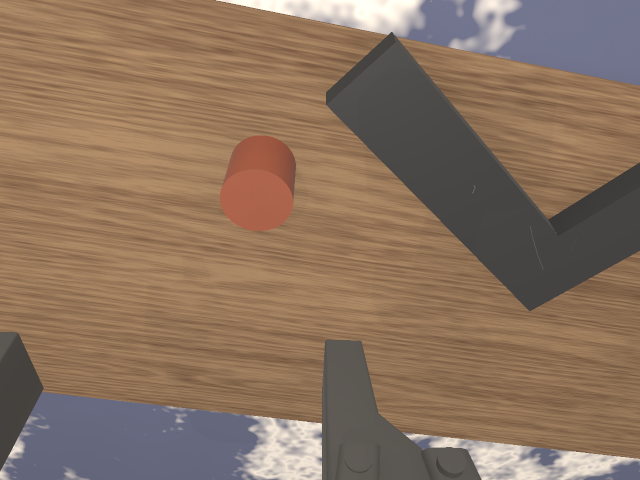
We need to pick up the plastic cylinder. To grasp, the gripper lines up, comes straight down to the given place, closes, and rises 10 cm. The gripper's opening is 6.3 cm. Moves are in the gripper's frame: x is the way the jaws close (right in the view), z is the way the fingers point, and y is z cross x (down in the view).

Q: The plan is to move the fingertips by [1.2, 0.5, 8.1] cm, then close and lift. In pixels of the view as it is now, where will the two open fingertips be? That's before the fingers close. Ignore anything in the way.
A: [174, 188] and [354, 194]

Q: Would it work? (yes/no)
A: yes
